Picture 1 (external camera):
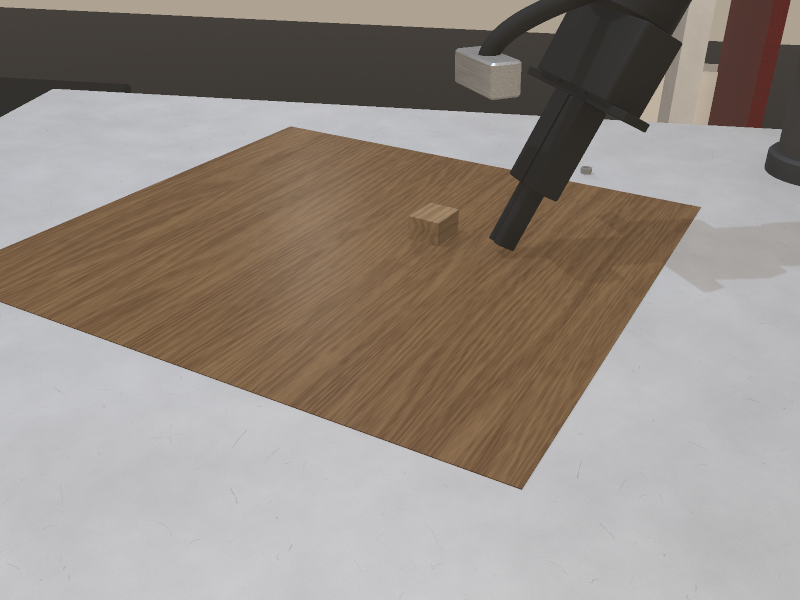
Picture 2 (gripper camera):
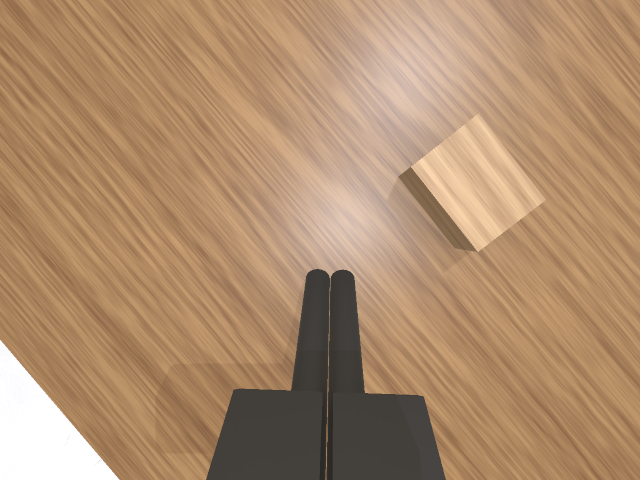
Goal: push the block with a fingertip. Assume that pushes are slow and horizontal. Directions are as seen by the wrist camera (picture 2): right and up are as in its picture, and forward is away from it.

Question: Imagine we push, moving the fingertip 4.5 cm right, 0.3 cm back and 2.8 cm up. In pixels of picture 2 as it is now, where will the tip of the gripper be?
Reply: [462, 207]

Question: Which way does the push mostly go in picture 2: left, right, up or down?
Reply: right

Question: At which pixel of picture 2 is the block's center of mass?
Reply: [465, 187]

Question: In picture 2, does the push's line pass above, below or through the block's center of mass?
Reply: Below it

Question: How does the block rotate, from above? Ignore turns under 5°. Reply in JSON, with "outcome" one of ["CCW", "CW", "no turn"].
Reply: {"outcome": "CCW"}
